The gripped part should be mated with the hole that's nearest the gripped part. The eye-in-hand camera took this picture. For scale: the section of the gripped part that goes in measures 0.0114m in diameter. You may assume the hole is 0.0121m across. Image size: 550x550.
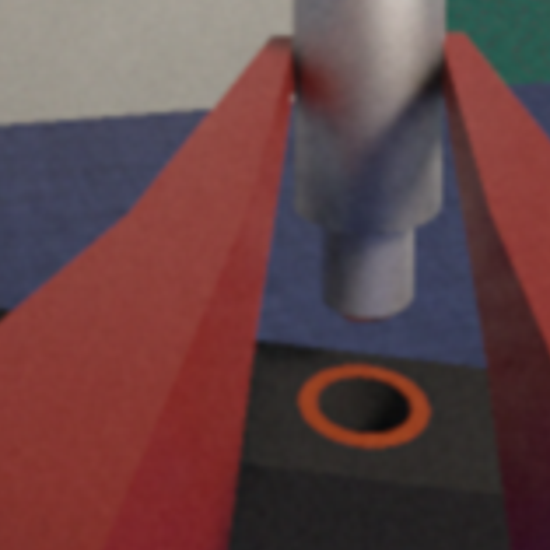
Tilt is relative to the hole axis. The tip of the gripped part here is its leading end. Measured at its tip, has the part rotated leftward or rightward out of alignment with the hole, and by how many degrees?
Rightward, 6°
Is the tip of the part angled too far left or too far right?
Too far right
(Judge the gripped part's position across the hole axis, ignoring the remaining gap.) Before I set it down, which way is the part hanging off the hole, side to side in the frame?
Left
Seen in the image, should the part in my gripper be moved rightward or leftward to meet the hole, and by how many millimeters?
Rightward, 1 mm
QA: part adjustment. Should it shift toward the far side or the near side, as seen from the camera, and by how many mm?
Near side, 3 mm
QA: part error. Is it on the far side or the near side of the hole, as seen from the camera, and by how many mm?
Far side, 3 mm
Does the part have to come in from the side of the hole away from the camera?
Yes
